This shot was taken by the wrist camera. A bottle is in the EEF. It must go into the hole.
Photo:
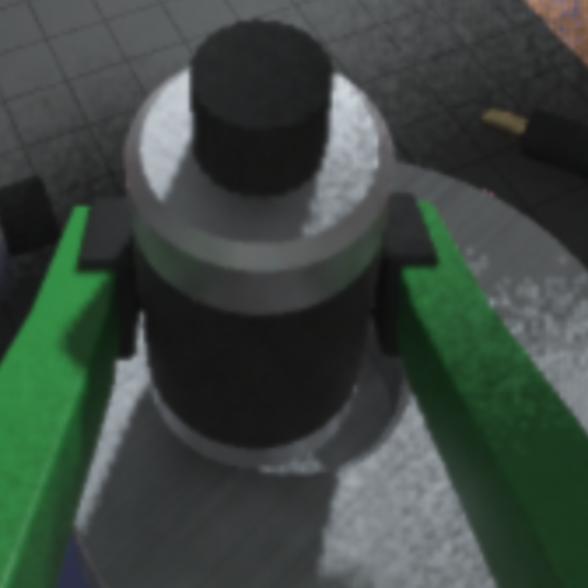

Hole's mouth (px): (290, 360)
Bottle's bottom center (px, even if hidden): (252, 368)
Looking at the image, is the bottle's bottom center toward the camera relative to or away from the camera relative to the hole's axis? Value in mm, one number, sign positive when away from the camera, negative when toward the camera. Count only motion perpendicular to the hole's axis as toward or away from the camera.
-4
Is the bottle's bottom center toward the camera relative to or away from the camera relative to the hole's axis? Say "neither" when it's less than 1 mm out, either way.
Toward
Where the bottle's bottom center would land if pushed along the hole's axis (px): (252, 381)
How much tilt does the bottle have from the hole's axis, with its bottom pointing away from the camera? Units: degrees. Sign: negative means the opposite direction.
2
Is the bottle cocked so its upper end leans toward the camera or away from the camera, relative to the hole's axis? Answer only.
Toward
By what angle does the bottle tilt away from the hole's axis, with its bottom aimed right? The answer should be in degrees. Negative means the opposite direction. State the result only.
0
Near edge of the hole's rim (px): (286, 470)
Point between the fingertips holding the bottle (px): (253, 240)
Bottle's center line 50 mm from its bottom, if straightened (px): (258, 155)
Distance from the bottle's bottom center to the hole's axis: 7 mm
